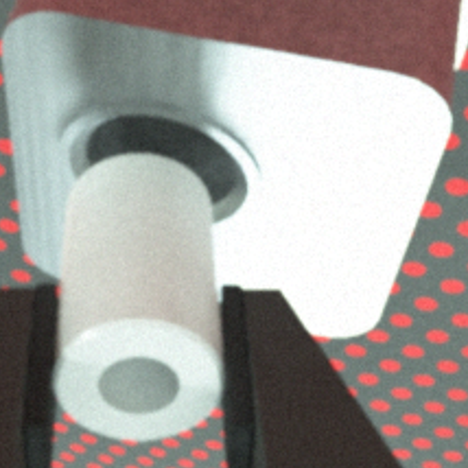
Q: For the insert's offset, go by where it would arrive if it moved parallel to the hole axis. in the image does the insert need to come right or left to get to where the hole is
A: right
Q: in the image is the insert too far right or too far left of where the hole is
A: too far left
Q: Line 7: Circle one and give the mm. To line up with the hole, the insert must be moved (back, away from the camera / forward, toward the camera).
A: Forward, toward the camera, 0.8 mm
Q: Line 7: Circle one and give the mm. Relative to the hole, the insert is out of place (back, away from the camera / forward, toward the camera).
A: Back, away from the camera, 0.8 mm
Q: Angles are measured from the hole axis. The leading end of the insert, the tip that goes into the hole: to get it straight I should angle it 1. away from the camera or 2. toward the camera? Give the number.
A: 2
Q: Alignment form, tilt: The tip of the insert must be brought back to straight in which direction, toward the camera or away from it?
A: The tip must be brought back 20° toward the camera.
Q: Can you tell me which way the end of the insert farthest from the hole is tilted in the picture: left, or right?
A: Right
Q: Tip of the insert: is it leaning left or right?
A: Left.
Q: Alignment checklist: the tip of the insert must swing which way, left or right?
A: right
